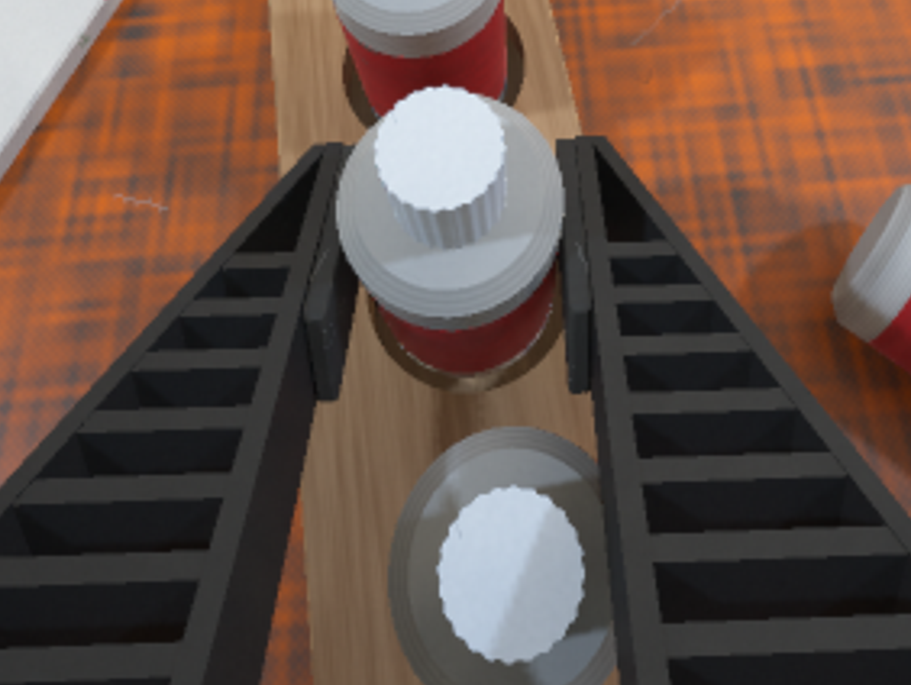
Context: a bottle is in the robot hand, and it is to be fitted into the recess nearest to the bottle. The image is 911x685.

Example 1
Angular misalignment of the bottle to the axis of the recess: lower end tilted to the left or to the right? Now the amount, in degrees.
0°
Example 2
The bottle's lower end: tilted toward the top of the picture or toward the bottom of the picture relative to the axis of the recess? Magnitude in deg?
0°
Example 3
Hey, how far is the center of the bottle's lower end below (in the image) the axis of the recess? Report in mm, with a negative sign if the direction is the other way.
1.6
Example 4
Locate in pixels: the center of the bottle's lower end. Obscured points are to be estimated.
[469, 289]
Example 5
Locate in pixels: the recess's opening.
[470, 278]
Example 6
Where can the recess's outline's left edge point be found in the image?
[366, 278]
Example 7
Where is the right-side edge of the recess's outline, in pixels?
[573, 279]
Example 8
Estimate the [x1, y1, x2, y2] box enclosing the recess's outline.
[366, 178, 573, 392]
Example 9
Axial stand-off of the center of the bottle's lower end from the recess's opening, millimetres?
Can't tell exactly from nearly end-on: roughly 0 to 7 mm. A look from the side would settle it.
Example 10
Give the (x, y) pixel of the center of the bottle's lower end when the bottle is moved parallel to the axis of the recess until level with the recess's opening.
[470, 291]
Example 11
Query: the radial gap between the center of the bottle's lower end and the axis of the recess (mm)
1.6 mm
